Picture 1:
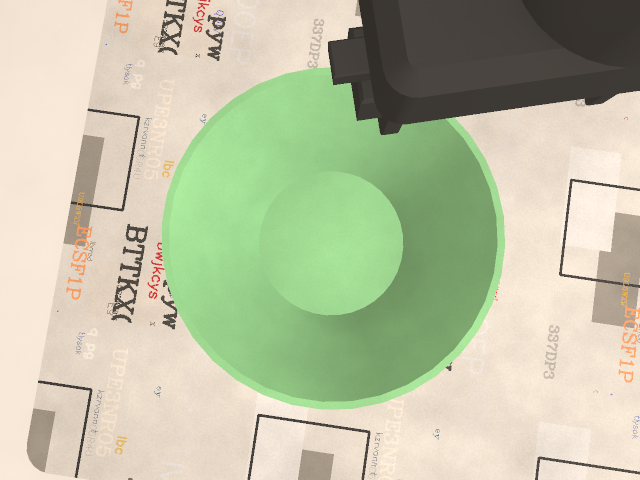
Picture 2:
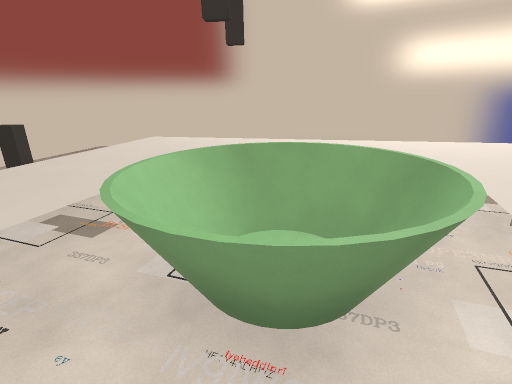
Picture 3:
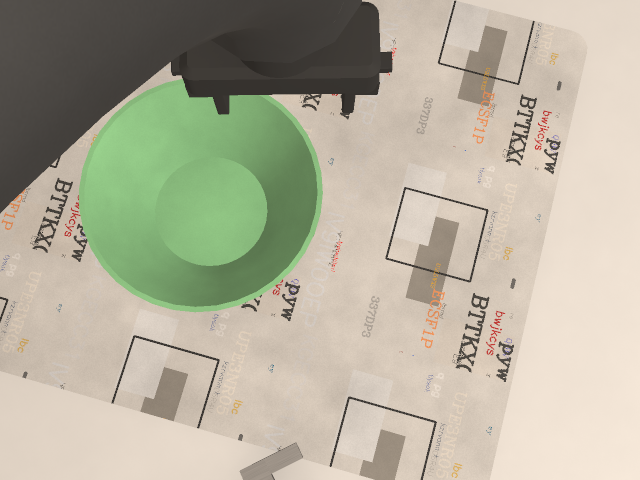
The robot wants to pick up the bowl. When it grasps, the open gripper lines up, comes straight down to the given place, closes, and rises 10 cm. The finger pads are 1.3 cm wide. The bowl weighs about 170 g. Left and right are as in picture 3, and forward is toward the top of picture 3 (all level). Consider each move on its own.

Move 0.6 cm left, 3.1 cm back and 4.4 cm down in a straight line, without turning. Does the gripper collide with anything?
No.

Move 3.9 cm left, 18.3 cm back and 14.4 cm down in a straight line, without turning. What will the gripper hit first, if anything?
The bowl

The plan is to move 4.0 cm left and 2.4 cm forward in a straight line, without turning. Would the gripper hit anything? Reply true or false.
false
